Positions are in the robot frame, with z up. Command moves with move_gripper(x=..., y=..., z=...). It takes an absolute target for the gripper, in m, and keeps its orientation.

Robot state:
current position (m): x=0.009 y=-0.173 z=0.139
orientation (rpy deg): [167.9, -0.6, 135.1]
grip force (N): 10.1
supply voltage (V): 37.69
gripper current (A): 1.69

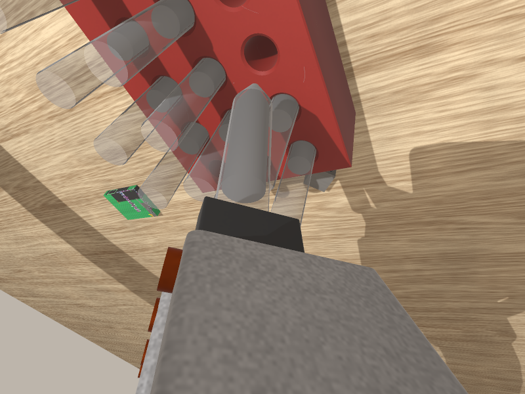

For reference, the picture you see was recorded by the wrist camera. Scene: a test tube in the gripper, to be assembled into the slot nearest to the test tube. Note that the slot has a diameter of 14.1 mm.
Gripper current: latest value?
1.69 A
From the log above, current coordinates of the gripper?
x=0.009 y=-0.173 z=0.139
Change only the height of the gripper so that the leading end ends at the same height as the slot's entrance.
move_gripper(x=0.009, y=-0.173, z=0.116)
